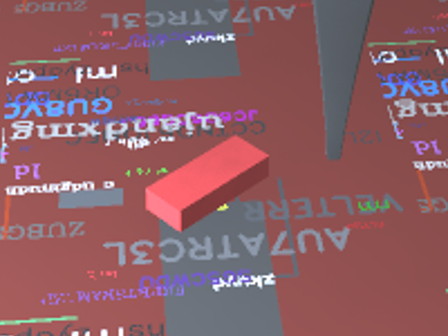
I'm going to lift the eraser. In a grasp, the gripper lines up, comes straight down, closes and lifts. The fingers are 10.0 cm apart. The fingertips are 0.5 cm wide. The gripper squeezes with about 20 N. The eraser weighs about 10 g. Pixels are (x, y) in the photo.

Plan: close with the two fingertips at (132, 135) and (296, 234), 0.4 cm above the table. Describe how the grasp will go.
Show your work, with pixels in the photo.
Way in: clear.
The fingers overlap it by 0.8 cm from their tips.
Width at the pads: 2.0 cm
Once gripped, the pads press on it head-on.
Weight: about 10 g
Center of mass: (208, 182), 0.2 cm horizontally from the middle of where it's gripped
The pads can hold that.
Answer: It's held firmly, and lifts cleanly.
